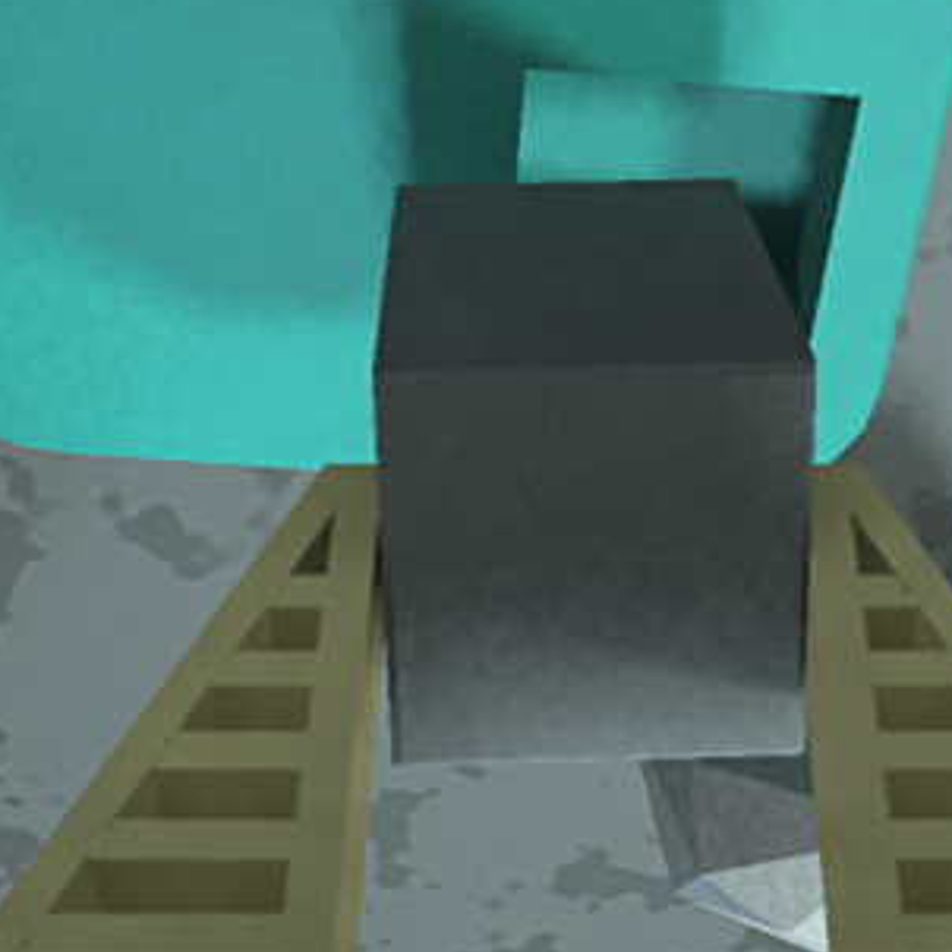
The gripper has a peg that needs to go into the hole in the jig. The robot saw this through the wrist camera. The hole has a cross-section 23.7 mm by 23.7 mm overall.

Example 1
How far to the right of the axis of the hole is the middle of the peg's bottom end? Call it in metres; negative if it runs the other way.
-0.008
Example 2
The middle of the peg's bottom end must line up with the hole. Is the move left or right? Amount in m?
right, 0.008 m
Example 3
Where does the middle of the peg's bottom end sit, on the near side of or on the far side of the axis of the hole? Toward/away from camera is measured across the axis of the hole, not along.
far side
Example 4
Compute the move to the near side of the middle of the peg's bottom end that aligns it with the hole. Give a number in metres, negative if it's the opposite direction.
+0.001
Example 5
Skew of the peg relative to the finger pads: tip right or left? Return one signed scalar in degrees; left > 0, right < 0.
+3
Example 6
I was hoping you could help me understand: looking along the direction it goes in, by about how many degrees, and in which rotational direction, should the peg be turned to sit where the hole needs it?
5° clockwise
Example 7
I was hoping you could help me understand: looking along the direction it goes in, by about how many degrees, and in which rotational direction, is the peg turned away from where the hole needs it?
5° counterclockwise
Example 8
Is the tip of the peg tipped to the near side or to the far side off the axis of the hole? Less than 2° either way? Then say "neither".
far side
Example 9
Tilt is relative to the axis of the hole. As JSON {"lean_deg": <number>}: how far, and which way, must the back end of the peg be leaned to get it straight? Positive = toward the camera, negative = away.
{"lean_deg": -21}
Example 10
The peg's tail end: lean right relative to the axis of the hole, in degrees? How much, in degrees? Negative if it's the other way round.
+3
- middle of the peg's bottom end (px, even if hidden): x=567, y=340
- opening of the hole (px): x=674, y=221
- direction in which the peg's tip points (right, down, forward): [-0.05, -0.40, 0.91]
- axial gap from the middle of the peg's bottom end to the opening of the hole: 0.012 m
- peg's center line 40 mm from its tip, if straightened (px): x=561, y=779
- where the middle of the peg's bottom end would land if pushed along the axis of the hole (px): x=568, y=236
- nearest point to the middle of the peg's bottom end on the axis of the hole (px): x=679, y=325
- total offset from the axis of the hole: 0.008 m
